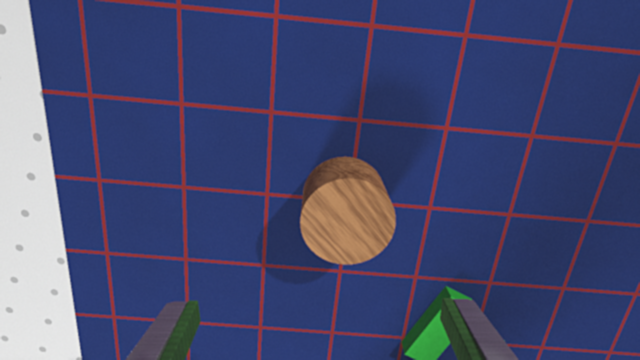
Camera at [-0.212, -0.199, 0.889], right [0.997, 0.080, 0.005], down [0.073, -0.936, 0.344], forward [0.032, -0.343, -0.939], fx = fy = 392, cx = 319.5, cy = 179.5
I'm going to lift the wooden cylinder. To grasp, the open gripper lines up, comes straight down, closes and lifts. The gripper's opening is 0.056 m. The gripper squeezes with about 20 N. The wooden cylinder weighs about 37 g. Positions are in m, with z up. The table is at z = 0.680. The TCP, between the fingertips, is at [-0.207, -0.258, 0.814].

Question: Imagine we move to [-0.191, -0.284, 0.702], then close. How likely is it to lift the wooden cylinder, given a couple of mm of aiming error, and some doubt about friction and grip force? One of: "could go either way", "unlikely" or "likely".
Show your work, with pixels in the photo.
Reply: Open fingertips: [292, 212] and [398, 211]
Their height above the table: 0.022 m
Way in: clear.
The fingers overlap it by 0.014 m from their tips.
Width at the pads: 0.046 m
Once gripped, the pads press on it head-on.
Weight: about 37 g
Center of mass: [345, 208], 0.000 m horizontally from the middle of where it's gripped
The pads can hold that.
Answer: likely
